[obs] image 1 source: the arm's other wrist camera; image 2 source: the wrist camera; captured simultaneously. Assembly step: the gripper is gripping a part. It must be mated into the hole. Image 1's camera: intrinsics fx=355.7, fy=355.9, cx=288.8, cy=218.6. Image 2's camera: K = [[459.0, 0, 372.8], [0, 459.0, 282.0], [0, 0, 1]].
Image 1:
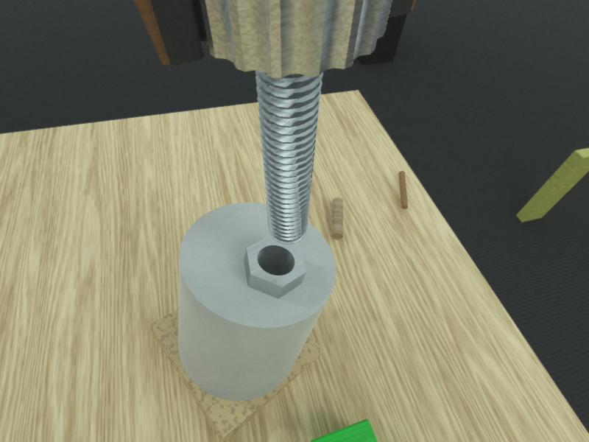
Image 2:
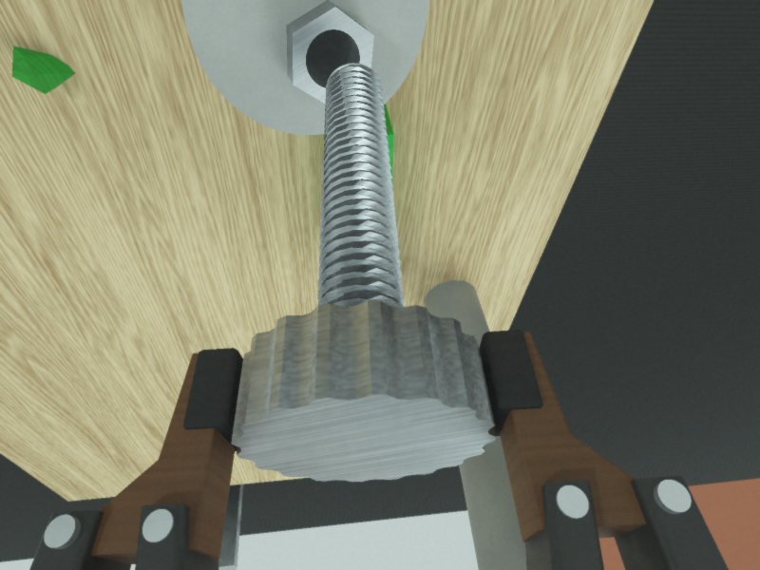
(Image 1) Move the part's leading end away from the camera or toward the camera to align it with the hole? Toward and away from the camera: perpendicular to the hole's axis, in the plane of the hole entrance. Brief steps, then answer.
Image 1: tip at (287, 228), hole at (276, 259)
Image 2: tip at (354, 89), hole at (333, 60)
Let g be the gap along the axis, d the offset away from image 1's camera, and s the offset to the right in image 1
s ≈ 0.8 mm
In image 1 it looks 17.0 mm out along the axis: 0.65 g + 0.76 d = 17.0
In image 2 it looks -0.7 mm across the axis (right is positive): 0.93 d + 0.38 s = -0.7
Solving: g = 27.4 mm, d = -1.1 mm
So: away
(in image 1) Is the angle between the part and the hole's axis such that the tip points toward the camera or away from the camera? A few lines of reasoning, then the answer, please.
If it were straight, the part would be seen about 46° from end-on
It's seen about 30° from end-on
Its back end leans 46 - 30 = 16° toward the camera, so its tip points away from the camera
So: away
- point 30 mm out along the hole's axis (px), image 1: (287, 222)
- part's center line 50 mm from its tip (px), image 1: (288, 163)
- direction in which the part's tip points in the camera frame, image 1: [-0.01, 0.52, 0.85]
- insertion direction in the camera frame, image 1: [-0.22, 0.70, 0.68]
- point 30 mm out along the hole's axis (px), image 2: (355, 87)
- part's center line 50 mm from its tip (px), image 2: (357, 185)
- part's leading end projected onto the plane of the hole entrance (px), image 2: (333, 64)
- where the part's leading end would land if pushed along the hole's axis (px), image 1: (277, 261)
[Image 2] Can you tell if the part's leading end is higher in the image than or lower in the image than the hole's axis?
lower
